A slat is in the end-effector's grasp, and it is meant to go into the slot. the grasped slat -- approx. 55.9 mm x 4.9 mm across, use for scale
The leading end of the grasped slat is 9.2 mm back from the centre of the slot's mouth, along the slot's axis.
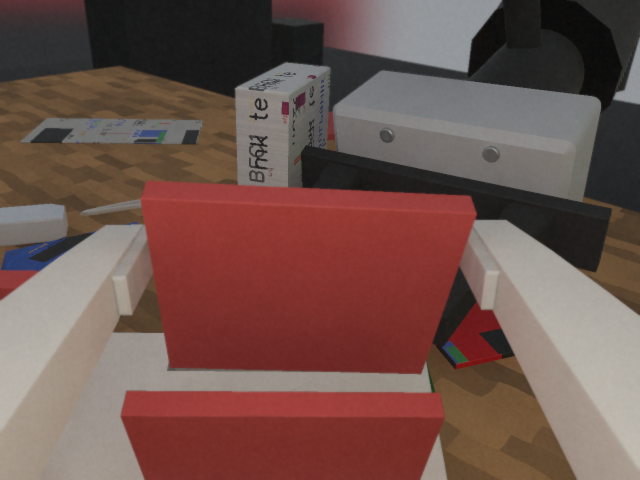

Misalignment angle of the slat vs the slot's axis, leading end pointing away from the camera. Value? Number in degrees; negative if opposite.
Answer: -1

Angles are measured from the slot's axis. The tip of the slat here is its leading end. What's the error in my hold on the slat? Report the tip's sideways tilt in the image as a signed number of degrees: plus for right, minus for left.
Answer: -2°

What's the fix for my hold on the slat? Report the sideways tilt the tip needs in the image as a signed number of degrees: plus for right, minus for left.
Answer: 2°

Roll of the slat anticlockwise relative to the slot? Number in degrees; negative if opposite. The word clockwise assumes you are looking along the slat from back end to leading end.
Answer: 0

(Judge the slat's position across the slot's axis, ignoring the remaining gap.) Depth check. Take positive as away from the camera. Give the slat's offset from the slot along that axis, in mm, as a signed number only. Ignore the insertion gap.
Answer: -6.4
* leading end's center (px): (297, 362)
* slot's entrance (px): (286, 361)
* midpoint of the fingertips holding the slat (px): (307, 236)
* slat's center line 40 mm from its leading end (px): (308, 232)
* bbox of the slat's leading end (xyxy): [169, 349, 421, 374]
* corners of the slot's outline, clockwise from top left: (170, 350), (400, 352), (403, 372), (166, 370)
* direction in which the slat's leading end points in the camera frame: [-0.08, 0.72, 0.69]
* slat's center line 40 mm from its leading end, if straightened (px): (302, 234)
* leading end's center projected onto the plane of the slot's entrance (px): (296, 384)
